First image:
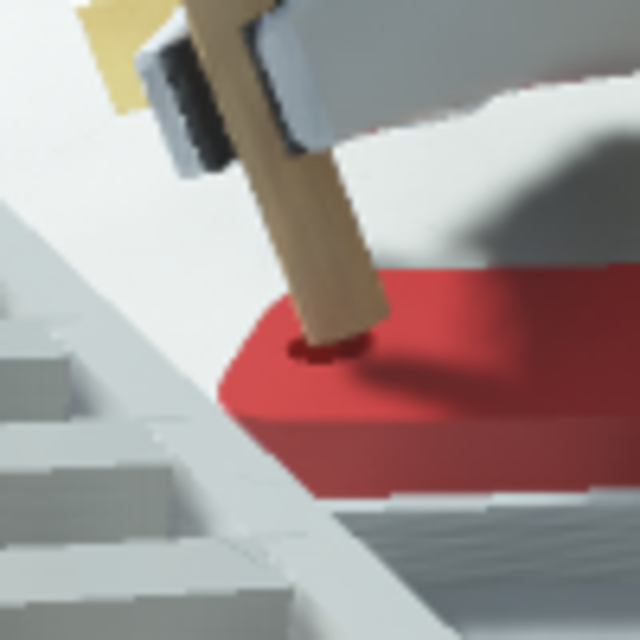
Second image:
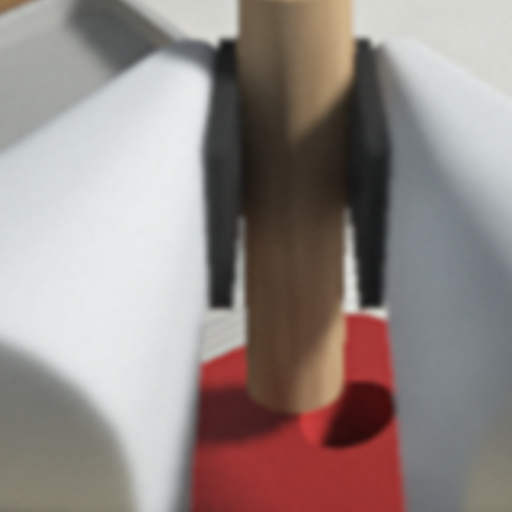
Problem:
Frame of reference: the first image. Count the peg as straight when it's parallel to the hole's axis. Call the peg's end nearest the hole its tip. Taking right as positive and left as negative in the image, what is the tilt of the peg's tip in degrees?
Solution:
12°
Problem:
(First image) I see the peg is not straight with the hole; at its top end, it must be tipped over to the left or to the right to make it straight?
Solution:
It must be tipped to the right.
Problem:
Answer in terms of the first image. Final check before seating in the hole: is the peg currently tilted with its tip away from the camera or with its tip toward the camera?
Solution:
It is tilted with its tip 11° toward the camera.
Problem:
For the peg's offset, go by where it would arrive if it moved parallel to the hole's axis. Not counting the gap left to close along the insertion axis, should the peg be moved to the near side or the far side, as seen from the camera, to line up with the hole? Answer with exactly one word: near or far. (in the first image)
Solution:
far
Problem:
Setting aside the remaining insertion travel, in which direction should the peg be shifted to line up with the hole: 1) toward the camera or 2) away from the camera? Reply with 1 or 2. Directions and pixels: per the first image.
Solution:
2
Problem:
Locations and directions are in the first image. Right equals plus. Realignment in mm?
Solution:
-2.1 mm
